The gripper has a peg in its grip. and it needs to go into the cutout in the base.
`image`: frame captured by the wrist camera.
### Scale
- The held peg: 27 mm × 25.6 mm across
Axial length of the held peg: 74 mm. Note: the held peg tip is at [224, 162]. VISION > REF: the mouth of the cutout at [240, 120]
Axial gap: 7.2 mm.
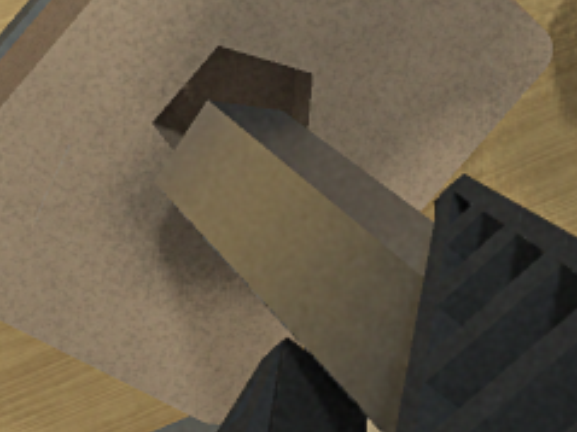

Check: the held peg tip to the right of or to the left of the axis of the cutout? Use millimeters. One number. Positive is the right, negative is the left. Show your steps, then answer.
Tip at [224, 162], cutout at [240, 120]
Gap along the axis ≈ 7.2 mm
Pushed straight in, it lands at [221, 142]
Its miss has a component of 22.2 px to the left
Scale that way ≈ 5.29 px/mm
Offset = 22.2 / 5.29 = 4.2 mm
=> -4.2
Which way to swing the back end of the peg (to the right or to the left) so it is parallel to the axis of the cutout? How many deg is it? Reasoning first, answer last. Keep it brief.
Tip at [224, 162]
50 mm back along its center line: [378, 302]
If it were straight, that would be at [253, 354]
The difference has a component of 133.7 px to the right
At about 7.17 px/mm, that's 133.7 / 7.17 = 18.6 mm
Its back end leans asin(18.6 / 50) = 22° that way, so its tip points to the left
=> left, 22 degrees
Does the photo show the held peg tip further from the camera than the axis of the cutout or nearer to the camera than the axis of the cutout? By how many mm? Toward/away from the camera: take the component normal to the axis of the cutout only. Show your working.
Tip at [224, 162], cutout at [240, 120]
Gap along the axis ≈ 7.2 mm
Pushed straight in, it lands at [221, 142]
Its miss has a component of 17.6 px further from the camera
Scale that way ≈ 4.59 px/mm
Offset = 17.6 / 4.59 = 3.8 mm
=> further, 3.8 mm
